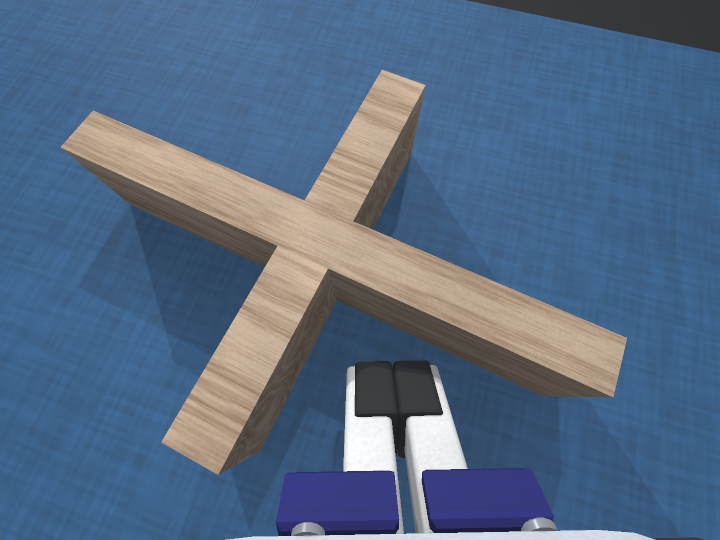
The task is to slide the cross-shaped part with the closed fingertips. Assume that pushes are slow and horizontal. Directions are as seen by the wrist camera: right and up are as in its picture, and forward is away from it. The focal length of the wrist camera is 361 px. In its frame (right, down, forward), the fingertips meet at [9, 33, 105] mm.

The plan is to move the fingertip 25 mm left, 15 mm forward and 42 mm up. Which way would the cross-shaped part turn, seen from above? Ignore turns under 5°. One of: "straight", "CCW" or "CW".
straight
